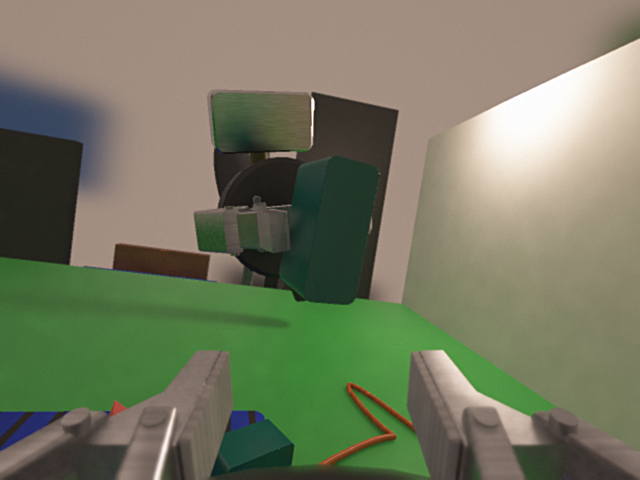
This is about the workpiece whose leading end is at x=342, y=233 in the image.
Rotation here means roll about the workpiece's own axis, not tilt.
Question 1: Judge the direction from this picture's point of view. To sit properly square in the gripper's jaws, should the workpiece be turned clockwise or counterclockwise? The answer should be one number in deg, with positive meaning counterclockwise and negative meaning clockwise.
16
